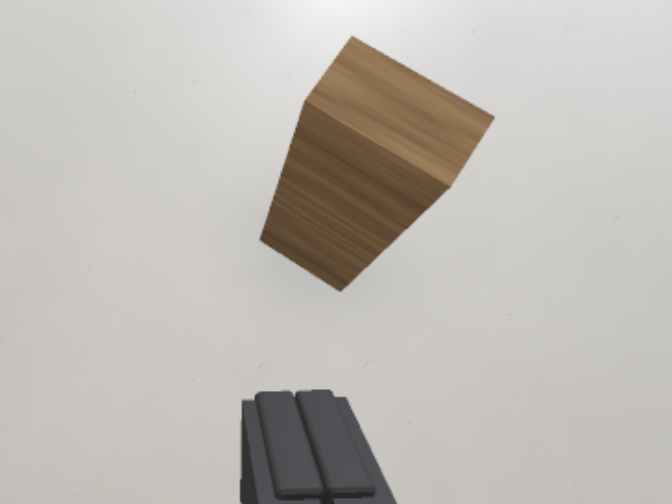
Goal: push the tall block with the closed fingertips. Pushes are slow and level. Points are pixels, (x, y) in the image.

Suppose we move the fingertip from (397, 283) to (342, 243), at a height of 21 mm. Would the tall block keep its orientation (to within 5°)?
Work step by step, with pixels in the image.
In the image, it goes mostly left.
The center of mass is at (344, 195). Projected to the push's height, it's at (323, 229).
The push's line passes through the center of mass.
Pushing left, through the center of mass, slides it with almost no turn.
Answer: Yes
